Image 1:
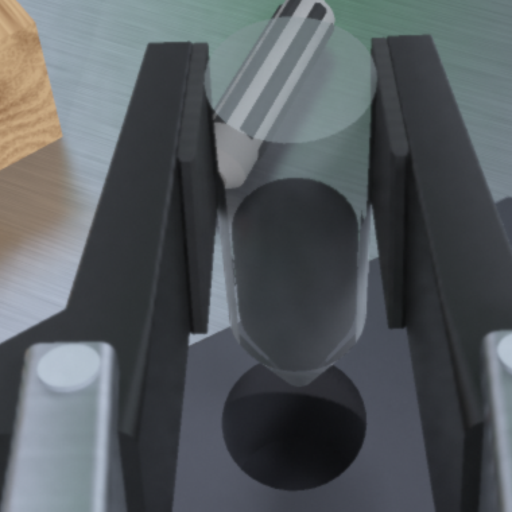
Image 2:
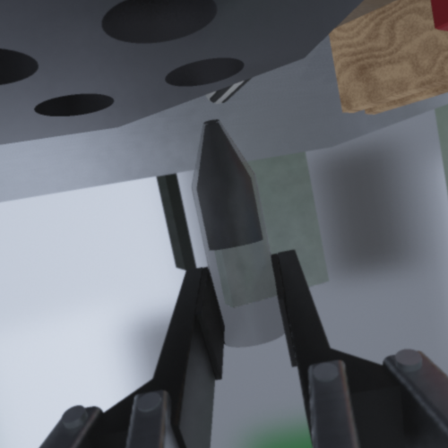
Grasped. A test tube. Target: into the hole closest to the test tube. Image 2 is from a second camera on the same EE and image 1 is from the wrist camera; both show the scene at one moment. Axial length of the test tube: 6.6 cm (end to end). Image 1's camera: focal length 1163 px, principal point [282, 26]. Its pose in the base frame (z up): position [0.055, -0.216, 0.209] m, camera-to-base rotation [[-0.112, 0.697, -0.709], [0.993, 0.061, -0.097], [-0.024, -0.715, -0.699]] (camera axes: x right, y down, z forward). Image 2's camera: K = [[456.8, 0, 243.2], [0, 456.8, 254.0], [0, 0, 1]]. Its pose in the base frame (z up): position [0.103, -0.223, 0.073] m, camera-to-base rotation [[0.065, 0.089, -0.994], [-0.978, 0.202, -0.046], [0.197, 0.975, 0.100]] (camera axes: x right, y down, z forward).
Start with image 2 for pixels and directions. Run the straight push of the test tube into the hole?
Yes. It's lined up and straight, so guide it straight in.
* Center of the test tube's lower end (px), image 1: [299, 371]
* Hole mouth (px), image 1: [294, 419]
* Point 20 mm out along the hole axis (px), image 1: [291, 355]
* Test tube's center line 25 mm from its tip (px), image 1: [296, 280]
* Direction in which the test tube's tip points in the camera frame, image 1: [0.02, 0.71, 0.70]
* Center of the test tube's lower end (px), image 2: [211, 121]
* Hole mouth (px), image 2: [204, 73]
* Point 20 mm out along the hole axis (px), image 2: [218, 141]
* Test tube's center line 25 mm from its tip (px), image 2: [228, 204]
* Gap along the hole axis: 13.7 mm
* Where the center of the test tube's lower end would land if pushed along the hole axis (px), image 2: [201, 74]
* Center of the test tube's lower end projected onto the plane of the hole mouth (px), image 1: [300, 414]
